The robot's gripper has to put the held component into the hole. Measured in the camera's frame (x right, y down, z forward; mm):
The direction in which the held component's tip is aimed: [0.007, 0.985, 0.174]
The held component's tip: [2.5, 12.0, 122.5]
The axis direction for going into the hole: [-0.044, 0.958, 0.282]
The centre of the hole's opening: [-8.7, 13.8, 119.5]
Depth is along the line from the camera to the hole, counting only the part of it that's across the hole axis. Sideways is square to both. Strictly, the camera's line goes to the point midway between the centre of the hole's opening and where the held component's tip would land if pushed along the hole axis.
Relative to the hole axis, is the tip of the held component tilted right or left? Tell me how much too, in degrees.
Right, 3°
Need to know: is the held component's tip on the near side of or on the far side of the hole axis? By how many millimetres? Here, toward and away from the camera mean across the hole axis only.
Far side, 3.4 mm
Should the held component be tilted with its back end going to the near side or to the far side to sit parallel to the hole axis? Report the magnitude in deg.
Near side, 6°
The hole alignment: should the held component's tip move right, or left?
Left
